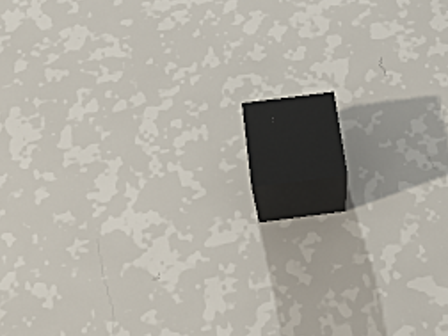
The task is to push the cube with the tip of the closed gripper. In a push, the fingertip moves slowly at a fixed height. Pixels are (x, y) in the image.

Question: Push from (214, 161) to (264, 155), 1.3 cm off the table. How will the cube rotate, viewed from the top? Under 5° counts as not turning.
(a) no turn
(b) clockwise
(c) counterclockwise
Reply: b
